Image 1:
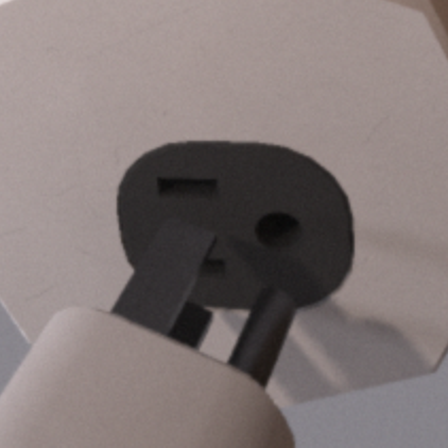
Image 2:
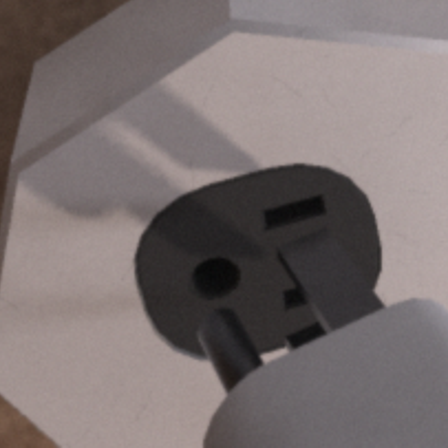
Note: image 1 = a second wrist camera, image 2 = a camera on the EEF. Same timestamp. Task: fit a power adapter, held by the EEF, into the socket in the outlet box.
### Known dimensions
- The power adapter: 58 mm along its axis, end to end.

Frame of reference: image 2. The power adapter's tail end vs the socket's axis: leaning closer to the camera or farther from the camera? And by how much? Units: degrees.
2° closer
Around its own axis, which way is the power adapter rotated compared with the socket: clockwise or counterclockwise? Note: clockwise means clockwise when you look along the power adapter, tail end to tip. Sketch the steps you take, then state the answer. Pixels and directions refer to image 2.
Across its tip, its midline runs from (196, 332) to (327, 275)
Matched to the socket, that would run from (198, 339) to (326, 268)
So it's rolled about 7° clockwise
Answer: clockwise
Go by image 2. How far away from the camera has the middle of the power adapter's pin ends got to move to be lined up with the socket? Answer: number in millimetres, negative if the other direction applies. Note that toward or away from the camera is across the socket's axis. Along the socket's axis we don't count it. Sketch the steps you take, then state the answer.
Image 2: tip at (264, 302), socket at (261, 265)
Image 1: tip at (231, 282), socket at (233, 230)
Let g be the gap along the axis, d the offset away from image 2's camera, and s the offset to the right in image 2
s ≈ -0.1 mm
In image 2 it looks 4.1 mm out along the axis: 0.66 g + 0.75 d = 4.1
In image 1 it looks 5.8 mm out along the axis: 0.67 g - 0.74 d = 5.8
Solving: g = 7.5 mm, d = -1.1 mm
Answer: 1.1
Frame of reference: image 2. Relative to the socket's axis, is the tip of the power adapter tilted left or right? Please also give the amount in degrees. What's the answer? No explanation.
18° left
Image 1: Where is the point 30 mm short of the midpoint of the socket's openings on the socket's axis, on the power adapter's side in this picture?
(221, 445)
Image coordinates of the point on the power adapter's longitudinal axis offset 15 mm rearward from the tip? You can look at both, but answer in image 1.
(183, 379)
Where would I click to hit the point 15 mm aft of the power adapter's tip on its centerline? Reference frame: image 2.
(317, 390)
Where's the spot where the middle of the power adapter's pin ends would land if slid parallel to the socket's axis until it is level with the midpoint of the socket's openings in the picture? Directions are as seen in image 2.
(260, 258)
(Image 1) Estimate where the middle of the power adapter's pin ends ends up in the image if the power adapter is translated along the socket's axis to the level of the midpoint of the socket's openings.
(233, 237)
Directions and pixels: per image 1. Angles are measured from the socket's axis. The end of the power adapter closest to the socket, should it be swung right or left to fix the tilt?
It should be swung left.
